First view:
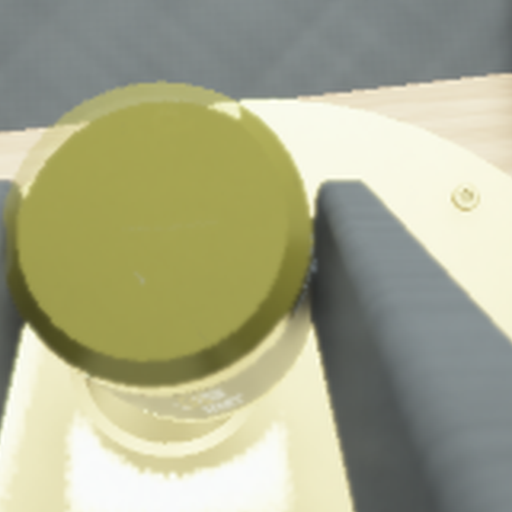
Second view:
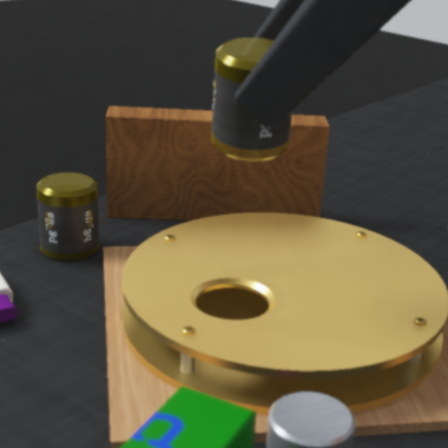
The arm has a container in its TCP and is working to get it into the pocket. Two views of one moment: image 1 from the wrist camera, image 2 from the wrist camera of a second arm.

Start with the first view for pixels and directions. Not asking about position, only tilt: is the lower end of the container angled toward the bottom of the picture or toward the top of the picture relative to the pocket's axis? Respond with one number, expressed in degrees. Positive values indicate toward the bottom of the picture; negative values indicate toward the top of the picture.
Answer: 0
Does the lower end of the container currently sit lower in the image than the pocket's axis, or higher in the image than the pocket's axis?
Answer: Lower
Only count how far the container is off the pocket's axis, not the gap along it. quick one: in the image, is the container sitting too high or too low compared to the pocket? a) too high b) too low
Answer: b
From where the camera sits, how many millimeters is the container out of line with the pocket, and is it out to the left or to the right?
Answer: 3.0 mm, to the right
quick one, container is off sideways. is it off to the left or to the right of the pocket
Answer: to the right
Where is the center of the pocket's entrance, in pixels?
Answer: (169, 352)
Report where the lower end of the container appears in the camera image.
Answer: (195, 300)
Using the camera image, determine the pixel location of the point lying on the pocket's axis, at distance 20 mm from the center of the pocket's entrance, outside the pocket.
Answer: (169, 332)
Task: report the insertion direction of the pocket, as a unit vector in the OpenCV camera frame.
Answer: [-0.02, 0.31, 0.95]
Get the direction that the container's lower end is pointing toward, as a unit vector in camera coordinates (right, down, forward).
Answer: [0.11, 0.30, 0.95]
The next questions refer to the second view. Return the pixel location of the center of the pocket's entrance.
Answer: (232, 298)
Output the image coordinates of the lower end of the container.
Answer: (249, 146)
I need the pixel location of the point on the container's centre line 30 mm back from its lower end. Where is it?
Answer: (256, 64)
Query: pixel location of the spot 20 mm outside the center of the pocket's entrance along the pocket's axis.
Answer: (235, 250)
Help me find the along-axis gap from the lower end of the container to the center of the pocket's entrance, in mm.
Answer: 59.9 mm
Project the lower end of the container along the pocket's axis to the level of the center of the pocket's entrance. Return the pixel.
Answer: (240, 294)
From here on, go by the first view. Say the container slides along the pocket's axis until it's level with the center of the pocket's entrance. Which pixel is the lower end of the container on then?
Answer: (187, 370)
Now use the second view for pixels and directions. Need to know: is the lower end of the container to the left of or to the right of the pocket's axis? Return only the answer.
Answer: Right
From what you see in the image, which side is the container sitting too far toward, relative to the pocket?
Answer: The right
